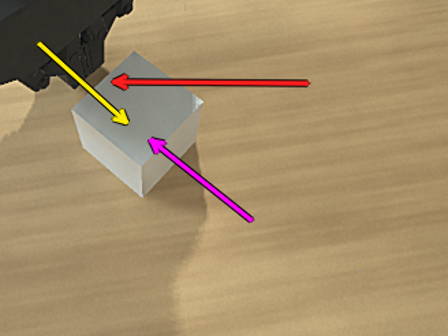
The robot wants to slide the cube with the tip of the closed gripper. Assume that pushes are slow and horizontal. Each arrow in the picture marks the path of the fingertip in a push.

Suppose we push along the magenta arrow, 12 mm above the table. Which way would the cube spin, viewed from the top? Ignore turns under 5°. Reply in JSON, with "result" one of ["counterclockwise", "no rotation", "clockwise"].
{"result": "no rotation"}

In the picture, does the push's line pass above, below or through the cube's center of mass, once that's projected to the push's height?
Through it

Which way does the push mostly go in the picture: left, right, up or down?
left

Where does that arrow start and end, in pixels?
From (250, 219) to (151, 140)
